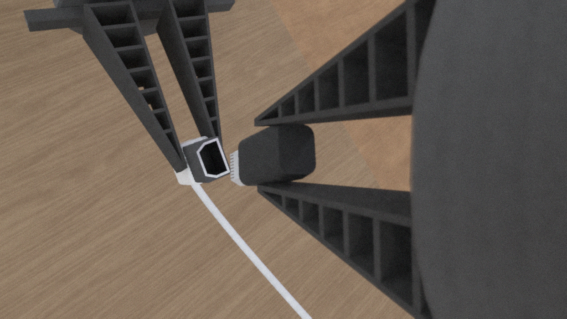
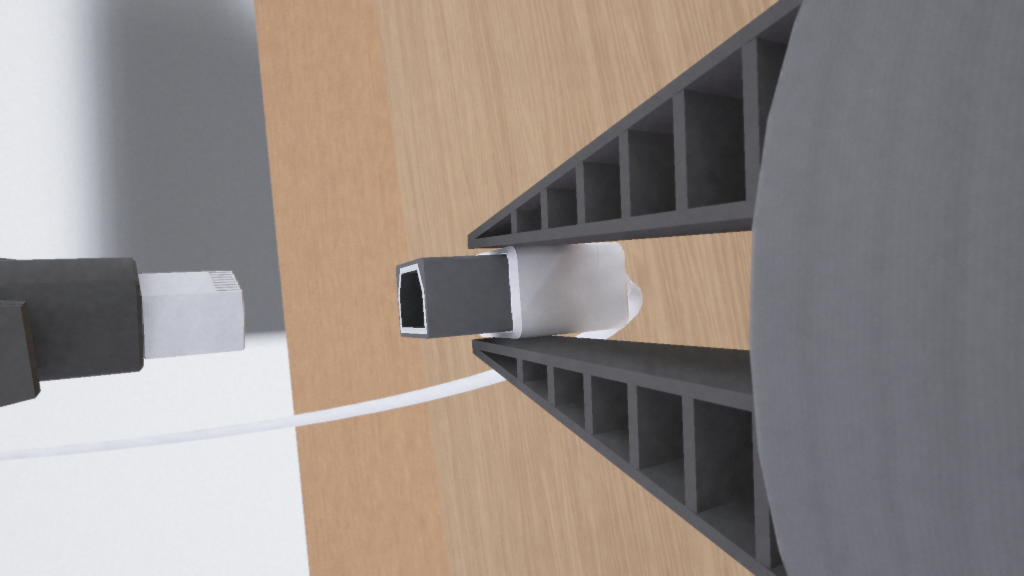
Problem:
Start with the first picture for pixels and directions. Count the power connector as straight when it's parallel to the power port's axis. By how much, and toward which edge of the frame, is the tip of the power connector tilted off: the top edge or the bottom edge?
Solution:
7° toward the bottom edge
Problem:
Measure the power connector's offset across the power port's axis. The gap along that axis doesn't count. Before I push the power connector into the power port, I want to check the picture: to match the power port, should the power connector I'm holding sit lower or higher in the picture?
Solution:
higher
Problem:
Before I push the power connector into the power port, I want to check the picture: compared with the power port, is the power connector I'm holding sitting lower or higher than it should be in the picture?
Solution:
lower
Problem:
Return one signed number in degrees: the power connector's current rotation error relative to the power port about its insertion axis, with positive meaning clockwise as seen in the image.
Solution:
23
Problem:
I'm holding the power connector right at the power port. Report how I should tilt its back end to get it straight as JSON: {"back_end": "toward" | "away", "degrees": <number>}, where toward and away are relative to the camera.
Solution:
{"back_end": "away", "degrees": 2}
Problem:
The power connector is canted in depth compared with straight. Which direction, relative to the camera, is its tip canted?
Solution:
Away from the camera
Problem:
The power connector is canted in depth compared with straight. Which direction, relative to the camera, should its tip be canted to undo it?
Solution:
Toward the camera
